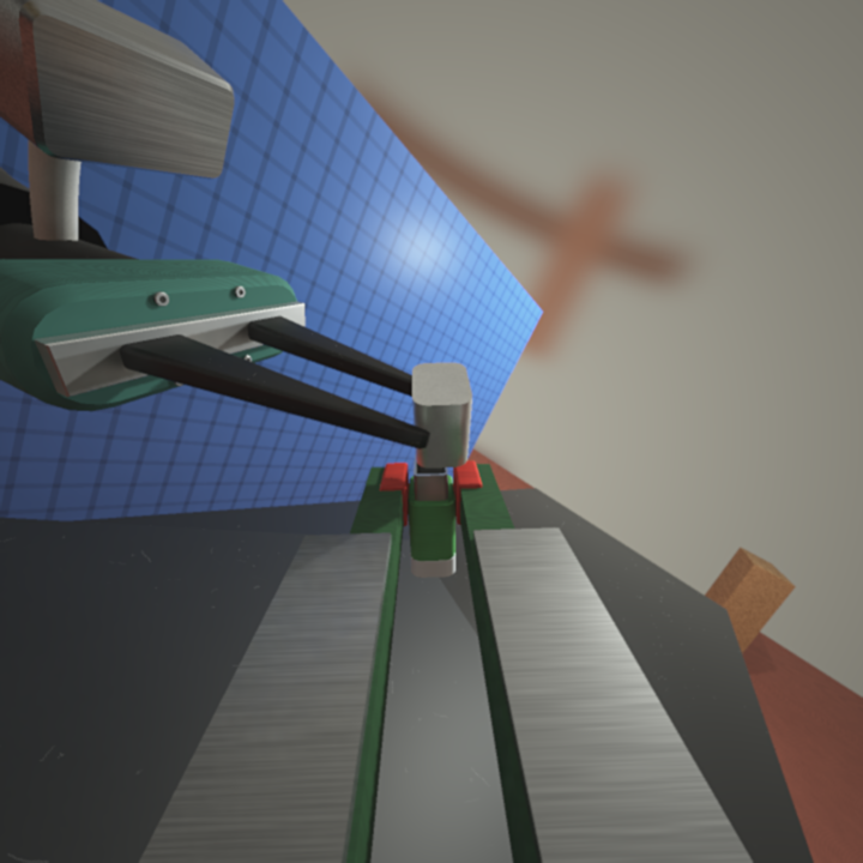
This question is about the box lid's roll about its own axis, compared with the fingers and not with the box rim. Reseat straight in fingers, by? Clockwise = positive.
+24°
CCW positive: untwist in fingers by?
-24°
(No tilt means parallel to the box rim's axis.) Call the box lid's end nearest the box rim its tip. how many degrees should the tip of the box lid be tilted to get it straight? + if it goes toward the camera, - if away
+20°
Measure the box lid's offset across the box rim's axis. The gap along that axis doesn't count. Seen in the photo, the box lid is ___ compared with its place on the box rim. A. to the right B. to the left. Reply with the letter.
A
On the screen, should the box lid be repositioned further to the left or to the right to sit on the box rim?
It should be repositioned further to the left.
